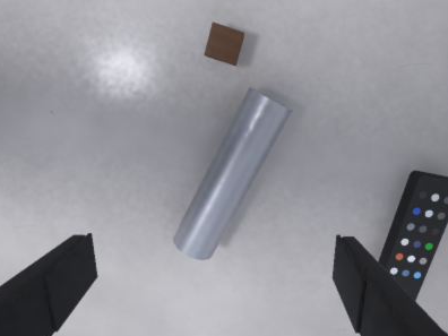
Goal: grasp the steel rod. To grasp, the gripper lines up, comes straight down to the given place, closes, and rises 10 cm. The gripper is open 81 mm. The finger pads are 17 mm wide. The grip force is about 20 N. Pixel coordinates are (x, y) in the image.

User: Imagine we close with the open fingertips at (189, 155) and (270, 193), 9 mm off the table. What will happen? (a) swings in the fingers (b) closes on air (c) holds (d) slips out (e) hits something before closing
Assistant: c
